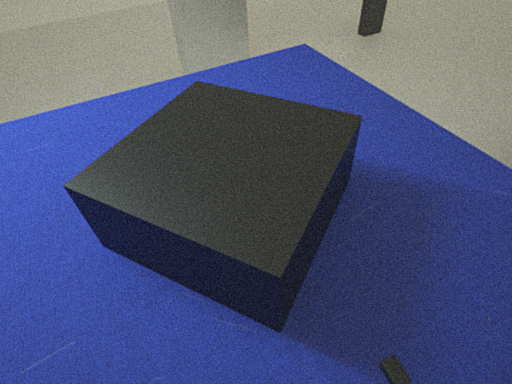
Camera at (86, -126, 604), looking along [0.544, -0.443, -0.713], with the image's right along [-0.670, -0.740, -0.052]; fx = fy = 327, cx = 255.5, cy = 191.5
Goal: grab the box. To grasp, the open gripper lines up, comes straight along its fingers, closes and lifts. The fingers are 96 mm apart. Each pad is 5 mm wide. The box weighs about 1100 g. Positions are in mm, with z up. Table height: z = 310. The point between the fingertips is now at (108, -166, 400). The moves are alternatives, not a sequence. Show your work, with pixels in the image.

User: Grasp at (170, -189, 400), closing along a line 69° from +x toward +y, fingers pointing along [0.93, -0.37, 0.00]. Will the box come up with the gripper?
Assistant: Open fingertips: (188, 320) and (321, 269)
Their height above the table: 90 mm
Way in: clear.
Between the pads: nothing. They close 3 mm short of it.
Answer: No.

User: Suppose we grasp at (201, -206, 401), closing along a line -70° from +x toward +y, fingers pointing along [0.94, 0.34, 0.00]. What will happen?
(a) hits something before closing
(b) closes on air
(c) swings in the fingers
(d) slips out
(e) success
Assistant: Open fingertips: (210, 305) and (274, 206)
Their height above the table: 91 mm
Way in: a finger hits the box at (311, 216).
Answer: a
